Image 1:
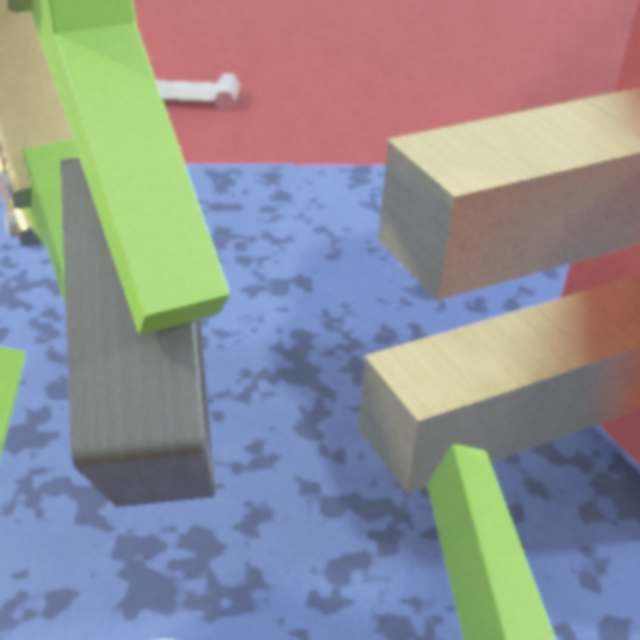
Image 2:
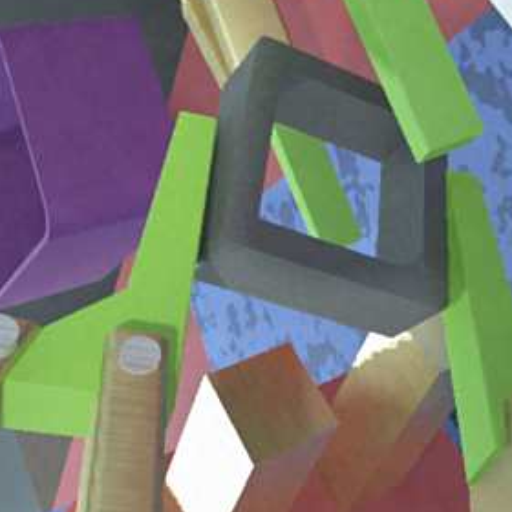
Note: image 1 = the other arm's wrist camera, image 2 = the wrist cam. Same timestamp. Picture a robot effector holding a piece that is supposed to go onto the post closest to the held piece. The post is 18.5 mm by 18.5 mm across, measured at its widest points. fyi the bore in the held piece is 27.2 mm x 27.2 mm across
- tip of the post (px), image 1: (412, 219)
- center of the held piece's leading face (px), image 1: (199, 338)
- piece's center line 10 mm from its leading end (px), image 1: (123, 345)
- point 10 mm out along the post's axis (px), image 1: (355, 233)
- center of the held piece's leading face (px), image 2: (307, 205)
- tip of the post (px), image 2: (272, 399)
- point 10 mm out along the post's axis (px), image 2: (287, 368)
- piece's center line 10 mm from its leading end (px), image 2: (337, 178)
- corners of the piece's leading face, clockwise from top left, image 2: (224, 78), (403, 150), (397, 341), (181, 277)
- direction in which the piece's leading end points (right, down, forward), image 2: [-0.52, 0.52, 0.68]
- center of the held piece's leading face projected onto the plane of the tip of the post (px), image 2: (250, 343)
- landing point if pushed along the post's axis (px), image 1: (454, 269)
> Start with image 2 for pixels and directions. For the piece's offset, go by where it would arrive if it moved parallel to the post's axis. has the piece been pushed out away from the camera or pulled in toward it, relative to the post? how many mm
pushed out away from the camera, 8.9 mm
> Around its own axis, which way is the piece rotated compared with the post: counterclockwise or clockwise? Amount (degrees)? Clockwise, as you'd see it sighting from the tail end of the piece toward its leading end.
clockwise, 32.3 degrees
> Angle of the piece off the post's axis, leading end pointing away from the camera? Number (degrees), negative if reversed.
9.8
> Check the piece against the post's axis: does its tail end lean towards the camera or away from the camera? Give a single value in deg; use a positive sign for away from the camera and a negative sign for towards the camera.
-9.8
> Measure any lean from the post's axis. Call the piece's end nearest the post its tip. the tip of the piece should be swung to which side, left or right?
right
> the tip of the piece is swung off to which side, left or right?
left
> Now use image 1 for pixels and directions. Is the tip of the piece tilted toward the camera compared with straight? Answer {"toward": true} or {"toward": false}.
{"toward": true}
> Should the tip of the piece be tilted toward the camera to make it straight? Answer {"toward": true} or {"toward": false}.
{"toward": false}
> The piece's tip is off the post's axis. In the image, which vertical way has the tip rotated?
Down
